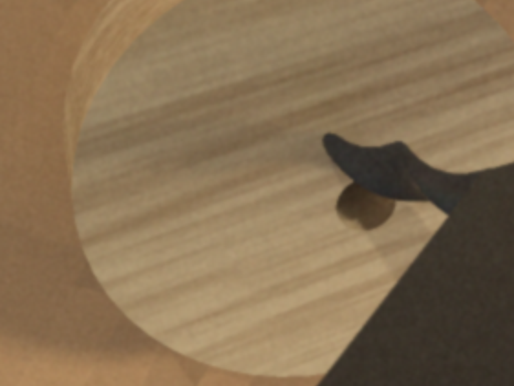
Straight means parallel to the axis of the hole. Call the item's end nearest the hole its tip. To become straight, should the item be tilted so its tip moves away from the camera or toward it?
It should be tilted so its tip moves toward the camera.

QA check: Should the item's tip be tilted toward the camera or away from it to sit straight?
The tip should be tilted 5° toward the camera.

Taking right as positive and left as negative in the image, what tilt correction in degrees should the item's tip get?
22°

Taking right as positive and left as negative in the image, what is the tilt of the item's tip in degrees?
-22°

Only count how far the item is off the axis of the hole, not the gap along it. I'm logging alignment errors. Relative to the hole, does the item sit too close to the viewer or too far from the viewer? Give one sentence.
It sits too close to the viewer.

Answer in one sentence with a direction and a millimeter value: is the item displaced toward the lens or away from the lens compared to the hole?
It is displaced 12.4 mm toward the lens.

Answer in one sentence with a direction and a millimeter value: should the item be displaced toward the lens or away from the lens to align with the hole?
It should be displaced 12.4 mm away from the lens.
